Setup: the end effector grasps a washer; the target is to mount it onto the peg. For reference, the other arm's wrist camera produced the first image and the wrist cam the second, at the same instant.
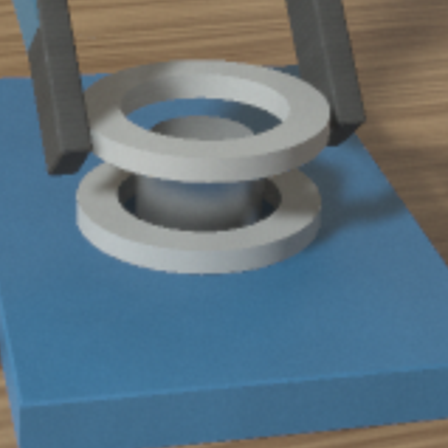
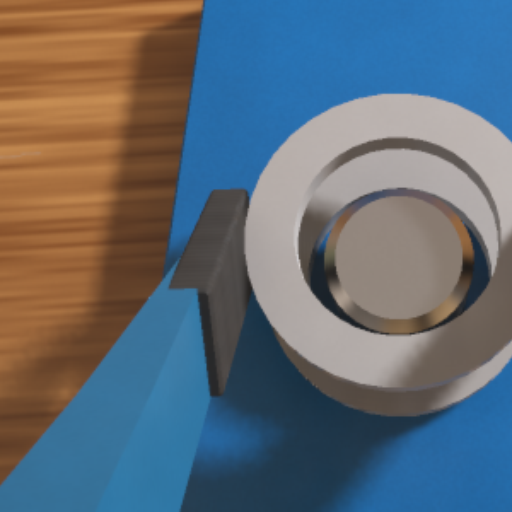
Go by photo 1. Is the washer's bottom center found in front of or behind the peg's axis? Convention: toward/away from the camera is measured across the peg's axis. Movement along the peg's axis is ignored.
In front
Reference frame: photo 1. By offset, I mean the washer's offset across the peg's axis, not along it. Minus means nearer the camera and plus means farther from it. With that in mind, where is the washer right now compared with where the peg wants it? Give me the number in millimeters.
-1.8 mm
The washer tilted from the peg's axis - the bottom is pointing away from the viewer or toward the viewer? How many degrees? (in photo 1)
0 degrees
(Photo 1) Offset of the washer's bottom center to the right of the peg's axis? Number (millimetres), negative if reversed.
+0.6
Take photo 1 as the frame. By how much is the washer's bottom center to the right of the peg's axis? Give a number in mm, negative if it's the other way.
+0.6
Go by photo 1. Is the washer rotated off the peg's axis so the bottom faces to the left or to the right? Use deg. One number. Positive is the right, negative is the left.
0
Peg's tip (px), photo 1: (201, 136)
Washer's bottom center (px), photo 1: (204, 130)
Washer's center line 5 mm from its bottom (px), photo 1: (204, 106)
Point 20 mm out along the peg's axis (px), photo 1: (203, 41)
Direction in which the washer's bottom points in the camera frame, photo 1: [-0.05, 0.89, 0.46]
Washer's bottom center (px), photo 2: (398, 241)
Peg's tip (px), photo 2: (398, 256)
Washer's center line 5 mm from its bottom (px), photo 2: (397, 233)
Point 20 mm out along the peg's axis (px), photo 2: (396, 220)
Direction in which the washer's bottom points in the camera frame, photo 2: [0.00, 0.32, 0.95]
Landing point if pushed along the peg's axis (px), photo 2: (398, 245)
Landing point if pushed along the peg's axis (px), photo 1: (204, 140)
